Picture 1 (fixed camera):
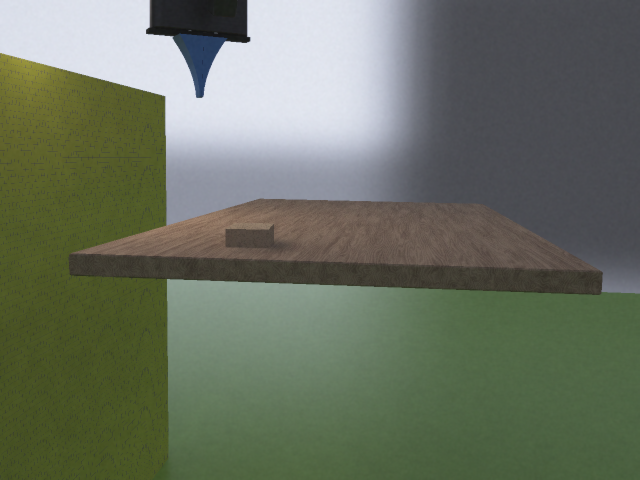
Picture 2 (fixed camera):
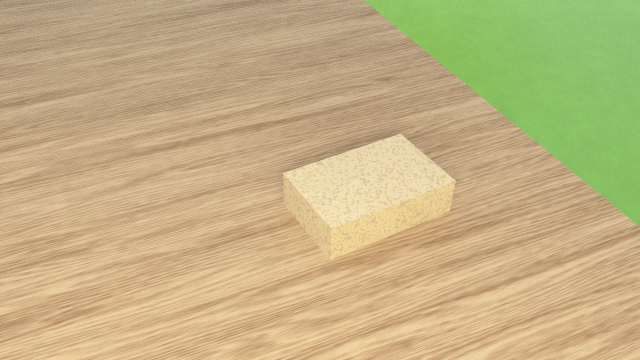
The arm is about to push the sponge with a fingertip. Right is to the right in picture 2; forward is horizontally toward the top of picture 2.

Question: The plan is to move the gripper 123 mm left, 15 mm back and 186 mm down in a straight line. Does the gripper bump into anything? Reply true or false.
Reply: true
